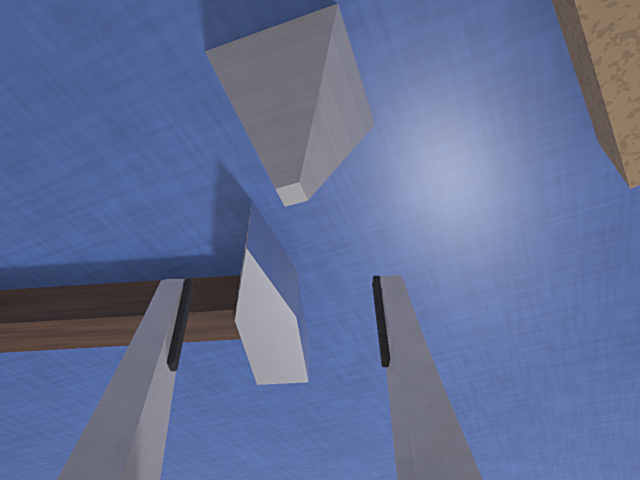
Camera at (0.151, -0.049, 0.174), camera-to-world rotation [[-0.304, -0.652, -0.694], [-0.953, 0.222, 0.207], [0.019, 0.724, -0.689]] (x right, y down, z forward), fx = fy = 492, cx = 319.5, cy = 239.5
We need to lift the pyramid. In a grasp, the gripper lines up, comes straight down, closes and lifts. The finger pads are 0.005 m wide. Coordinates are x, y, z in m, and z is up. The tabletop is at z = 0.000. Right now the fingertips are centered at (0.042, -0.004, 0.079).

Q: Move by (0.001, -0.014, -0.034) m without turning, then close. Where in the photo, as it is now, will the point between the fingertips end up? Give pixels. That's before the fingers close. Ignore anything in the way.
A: (323, 193)

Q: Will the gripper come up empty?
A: Yes
